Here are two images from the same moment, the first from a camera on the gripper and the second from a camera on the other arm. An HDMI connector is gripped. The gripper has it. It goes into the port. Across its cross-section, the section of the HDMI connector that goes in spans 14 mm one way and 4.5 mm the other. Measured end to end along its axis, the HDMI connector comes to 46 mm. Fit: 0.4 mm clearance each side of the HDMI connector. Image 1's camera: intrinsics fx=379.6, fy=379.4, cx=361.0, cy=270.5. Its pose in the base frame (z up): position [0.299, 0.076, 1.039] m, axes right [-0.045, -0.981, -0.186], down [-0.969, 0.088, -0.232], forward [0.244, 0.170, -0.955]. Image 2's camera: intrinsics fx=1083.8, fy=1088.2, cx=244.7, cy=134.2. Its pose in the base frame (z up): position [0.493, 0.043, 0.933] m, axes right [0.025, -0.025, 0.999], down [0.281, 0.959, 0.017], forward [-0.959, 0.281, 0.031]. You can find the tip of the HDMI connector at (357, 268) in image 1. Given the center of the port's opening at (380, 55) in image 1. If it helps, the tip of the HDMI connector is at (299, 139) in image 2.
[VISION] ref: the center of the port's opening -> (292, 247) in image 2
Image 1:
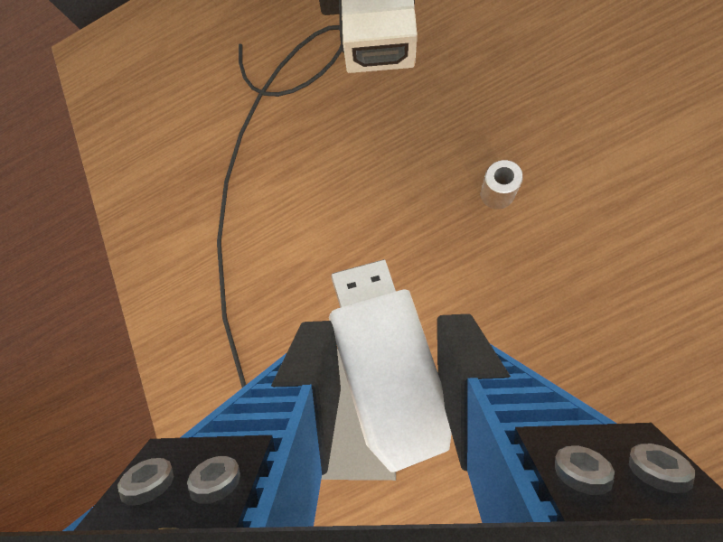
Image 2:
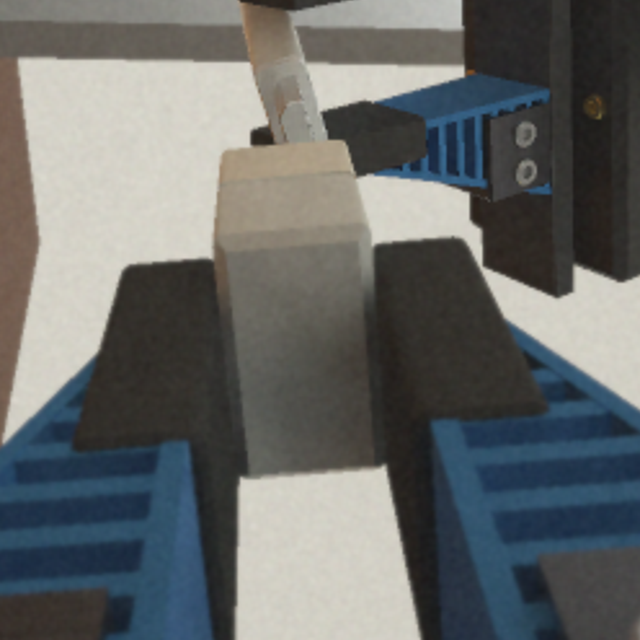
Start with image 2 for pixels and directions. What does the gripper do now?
Tilt the HDMI connector's tail end 4 degrees right and 15 degrees away from the camera, pivoting on its tip. Turn it 12 degrees counterclockwise, as seen from its tail end. Move the HDMI connector 2.5 mm left and 9.4 mm towards the camera. Then slide it straight in.
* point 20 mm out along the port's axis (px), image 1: (383, 110)
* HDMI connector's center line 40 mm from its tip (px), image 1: (408, 429)
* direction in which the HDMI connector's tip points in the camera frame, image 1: [-0.30, -0.93, 0.21]
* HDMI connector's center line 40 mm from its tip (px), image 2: (272, 33)
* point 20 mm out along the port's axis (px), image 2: (286, 182)
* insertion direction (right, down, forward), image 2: [-0.01, 0.28, -0.96]
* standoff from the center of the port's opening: 68.7 mm
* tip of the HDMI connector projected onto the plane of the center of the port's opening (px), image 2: (326, 329)
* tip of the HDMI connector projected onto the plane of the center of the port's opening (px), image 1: (349, 50)
